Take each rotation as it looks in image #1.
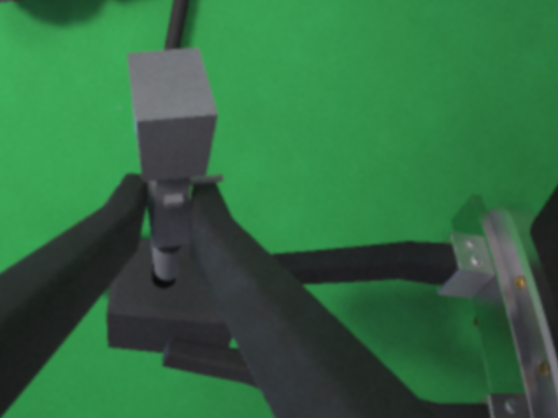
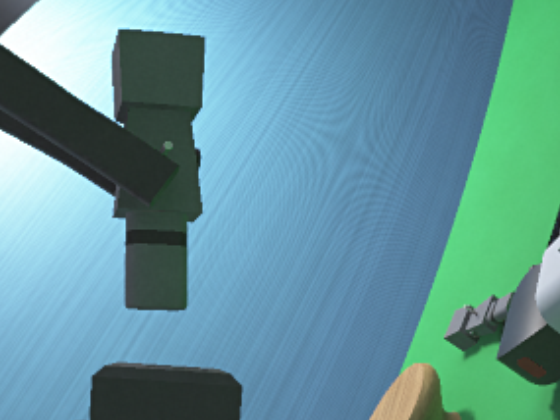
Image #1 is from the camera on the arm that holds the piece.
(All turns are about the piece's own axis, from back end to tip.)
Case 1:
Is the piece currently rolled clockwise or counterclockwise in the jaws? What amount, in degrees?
counterclockwise, 12°
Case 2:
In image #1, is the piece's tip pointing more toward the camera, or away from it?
away
